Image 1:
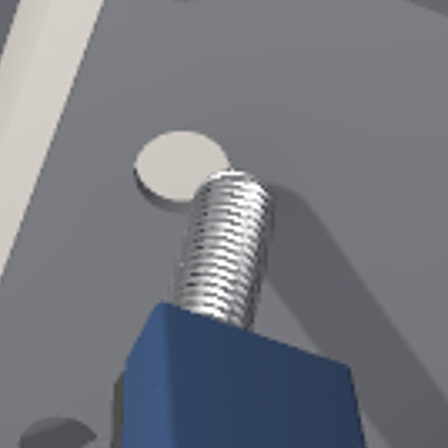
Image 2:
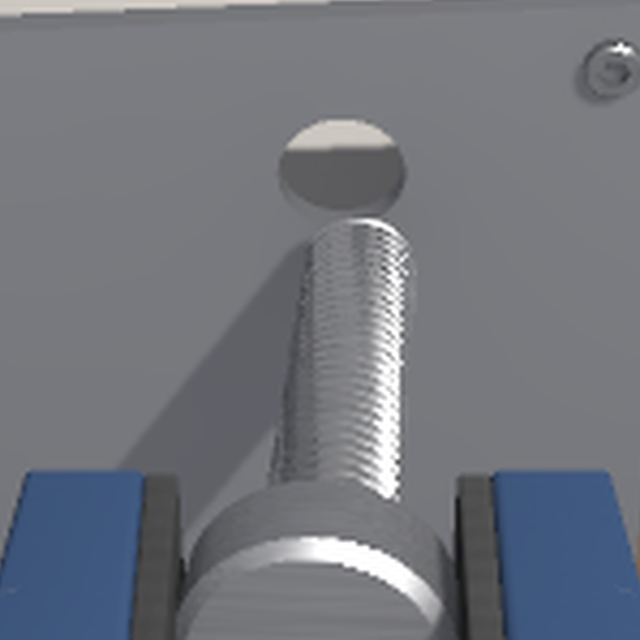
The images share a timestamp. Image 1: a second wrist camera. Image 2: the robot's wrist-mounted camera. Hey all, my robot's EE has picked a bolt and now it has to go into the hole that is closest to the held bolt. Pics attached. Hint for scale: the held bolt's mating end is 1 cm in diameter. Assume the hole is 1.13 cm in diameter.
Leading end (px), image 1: [236, 204]
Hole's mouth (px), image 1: [182, 173]
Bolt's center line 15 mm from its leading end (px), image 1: [216, 282]
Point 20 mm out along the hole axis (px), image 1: [182, 276]
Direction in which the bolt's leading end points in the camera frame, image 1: [0.17, -0.69, 0.70]
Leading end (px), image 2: [360, 265]
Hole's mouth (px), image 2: [341, 175]
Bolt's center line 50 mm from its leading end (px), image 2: [321, 599]
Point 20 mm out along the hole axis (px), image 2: [342, 314]
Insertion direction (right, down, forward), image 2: [0.00, -0.70, 0.71]
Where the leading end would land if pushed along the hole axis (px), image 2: [360, 232]
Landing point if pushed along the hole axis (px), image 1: [235, 179]
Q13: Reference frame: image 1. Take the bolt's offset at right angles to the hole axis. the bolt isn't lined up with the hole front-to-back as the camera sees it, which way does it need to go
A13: forward, toward the camera
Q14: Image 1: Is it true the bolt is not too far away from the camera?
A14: No
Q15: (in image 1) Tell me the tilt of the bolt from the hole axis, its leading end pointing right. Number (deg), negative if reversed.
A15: 10
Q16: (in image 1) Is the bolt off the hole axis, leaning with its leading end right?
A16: Yes
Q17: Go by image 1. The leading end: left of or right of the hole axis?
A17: Right
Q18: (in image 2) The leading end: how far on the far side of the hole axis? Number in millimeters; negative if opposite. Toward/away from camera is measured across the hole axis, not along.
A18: 6.1
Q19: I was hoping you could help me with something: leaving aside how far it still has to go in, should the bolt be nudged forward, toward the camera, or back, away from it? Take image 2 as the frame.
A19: forward
